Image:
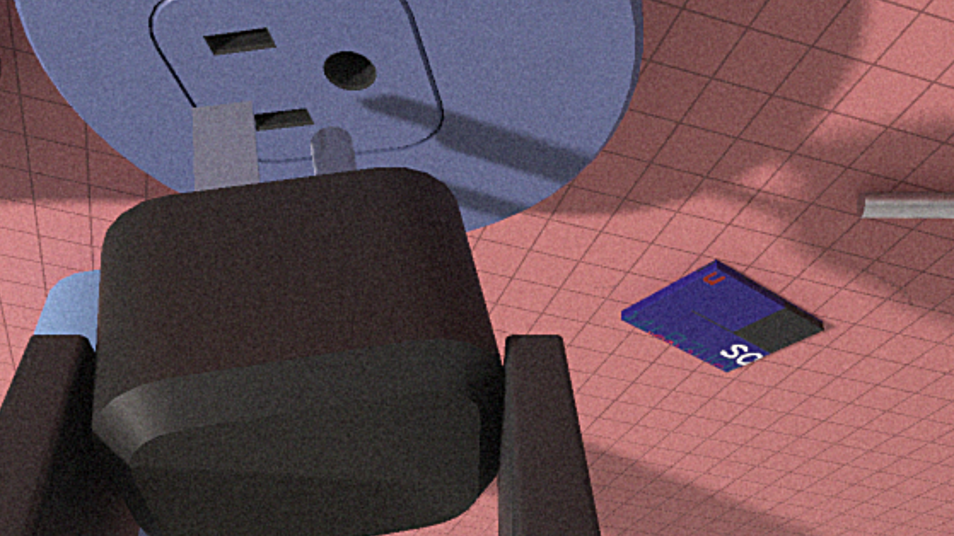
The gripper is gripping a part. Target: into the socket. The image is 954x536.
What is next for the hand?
Tilt the part's tail end 12 deg left and 11 deg farther from the camera, pivoting on its leading end. Roll it 13 deg counterclockwise, as seen from its tail end. Move the part 0.9 mm right and 2.0 mm closer to the camera. Then guide it straight in.

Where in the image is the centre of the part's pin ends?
(279, 146)

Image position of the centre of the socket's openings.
(302, 77)

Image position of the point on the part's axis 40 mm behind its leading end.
(313, 443)

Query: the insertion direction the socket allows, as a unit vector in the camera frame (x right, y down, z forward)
[0.06, -0.85, 0.53]

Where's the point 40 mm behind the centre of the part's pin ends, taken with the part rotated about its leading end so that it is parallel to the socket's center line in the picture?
(210, 476)
